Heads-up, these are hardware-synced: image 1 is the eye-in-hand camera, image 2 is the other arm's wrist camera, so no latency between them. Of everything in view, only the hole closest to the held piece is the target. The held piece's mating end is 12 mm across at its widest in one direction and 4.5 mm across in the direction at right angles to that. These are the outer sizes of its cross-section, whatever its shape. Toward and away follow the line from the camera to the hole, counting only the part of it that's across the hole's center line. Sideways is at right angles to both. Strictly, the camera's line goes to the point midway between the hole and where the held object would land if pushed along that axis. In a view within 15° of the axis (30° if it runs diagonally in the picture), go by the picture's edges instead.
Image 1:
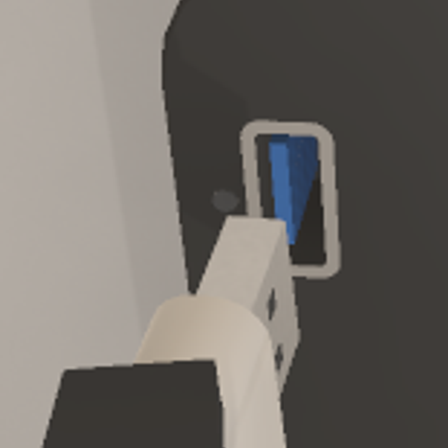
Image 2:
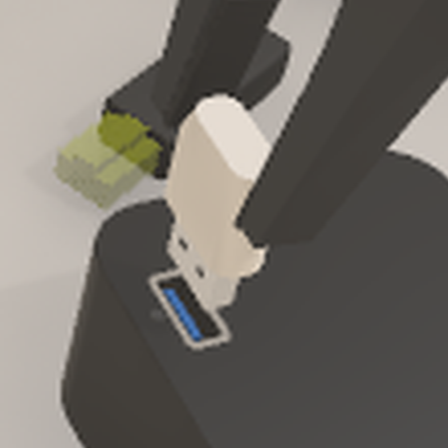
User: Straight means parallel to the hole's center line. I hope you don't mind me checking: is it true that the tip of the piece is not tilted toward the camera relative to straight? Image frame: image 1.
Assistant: No
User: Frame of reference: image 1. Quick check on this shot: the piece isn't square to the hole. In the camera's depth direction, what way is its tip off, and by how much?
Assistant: Toward the camera, 5°
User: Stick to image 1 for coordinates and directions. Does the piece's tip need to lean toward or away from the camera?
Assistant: It needs to lean away from the camera.
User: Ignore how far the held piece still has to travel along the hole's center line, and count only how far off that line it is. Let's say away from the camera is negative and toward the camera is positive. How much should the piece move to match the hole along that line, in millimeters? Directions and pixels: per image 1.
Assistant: +1.0 mm
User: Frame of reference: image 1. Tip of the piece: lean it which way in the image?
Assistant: Left
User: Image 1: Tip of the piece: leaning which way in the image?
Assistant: Right
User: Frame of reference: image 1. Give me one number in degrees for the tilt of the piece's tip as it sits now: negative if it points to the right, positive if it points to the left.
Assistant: -2°
